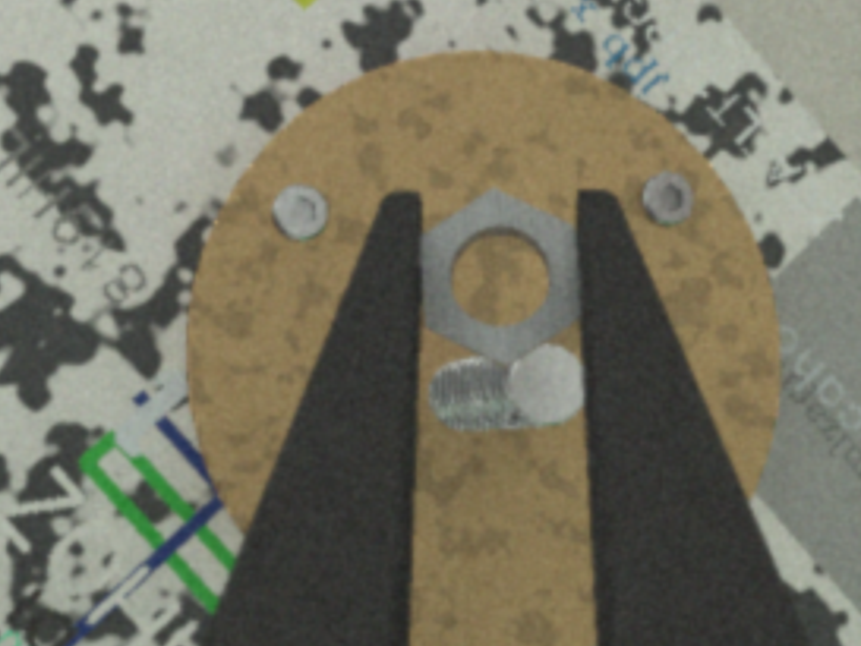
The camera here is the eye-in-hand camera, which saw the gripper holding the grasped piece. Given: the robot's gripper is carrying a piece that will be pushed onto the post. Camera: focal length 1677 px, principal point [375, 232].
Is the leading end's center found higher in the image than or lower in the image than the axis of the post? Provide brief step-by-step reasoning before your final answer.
Leading end at [500, 283], post at [548, 384]
Gap along the axis ≈ 13.4 mm
Pushed straight on, it lands at [459, 297]
Its miss has a component of 104.6 px toward the top of the picture
Scale that way ≈ 10.59 px/mm
Offset = 104.6 / 10.59 = 9.9 mm
So: higher
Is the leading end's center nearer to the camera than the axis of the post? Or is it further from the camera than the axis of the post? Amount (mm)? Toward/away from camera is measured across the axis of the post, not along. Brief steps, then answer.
Leading end at [500, 283], post at [548, 384]
Gap along the axis ≈ 13.4 mm
Pushed straight on, it lands at [459, 297]
Its miss has a component of 67.9 px nearer to the camera
Scale that way ≈ 10.11 px/mm
Offset = 67.9 / 10.11 = 6.7 mm
So: nearer, 6.7 mm
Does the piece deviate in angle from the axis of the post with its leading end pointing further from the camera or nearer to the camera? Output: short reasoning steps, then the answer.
Leading end at [500, 283]
10 mm back along its center line: [500, 272]
If it were straight, that would be at [535, 271]
The difference has a component of 33.3 px nearer to the camera
At about 11.79 px/mm, that's 33.3 / 11.79 = 2.8 mm
Its rear end leans asin(2.8 / 10) = 16° that way, so its leading end points further from the camera
So: further
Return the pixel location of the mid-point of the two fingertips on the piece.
[498, 215]
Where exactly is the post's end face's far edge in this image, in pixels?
[586, 376]
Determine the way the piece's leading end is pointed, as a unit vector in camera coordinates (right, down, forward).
[0.07, 0.12, 0.99]
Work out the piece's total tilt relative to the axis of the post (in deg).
17 deg
